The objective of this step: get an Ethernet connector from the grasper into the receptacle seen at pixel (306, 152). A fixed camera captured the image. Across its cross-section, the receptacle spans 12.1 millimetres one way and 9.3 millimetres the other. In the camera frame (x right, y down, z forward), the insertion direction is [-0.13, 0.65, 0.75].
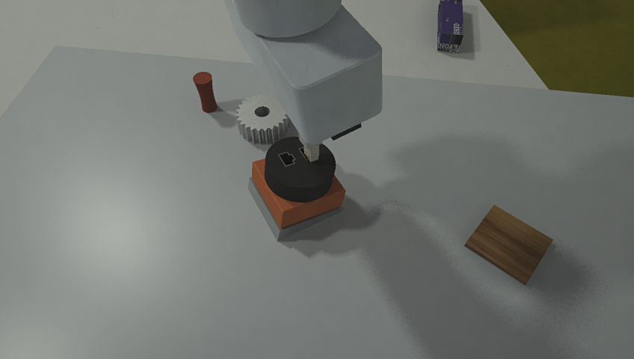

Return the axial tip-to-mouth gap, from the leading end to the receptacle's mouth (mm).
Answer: 3
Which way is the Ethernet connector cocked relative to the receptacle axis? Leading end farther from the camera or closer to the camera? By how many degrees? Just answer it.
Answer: 3.8° closer
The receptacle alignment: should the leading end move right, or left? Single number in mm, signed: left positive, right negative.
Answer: 4
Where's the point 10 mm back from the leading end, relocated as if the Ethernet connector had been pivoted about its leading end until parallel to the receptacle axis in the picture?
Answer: (312, 147)
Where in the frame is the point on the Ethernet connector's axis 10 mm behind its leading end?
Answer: (311, 146)
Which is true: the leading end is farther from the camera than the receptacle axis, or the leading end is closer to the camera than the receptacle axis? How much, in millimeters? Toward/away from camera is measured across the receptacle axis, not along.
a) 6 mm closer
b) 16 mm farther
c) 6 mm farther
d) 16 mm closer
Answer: a
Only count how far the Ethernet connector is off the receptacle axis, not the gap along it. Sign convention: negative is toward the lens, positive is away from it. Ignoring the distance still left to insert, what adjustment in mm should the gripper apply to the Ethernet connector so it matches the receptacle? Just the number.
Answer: 6
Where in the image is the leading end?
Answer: (311, 156)
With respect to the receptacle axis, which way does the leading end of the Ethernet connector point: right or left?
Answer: right
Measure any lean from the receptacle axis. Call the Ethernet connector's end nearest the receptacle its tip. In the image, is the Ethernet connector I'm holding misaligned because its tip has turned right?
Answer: Yes
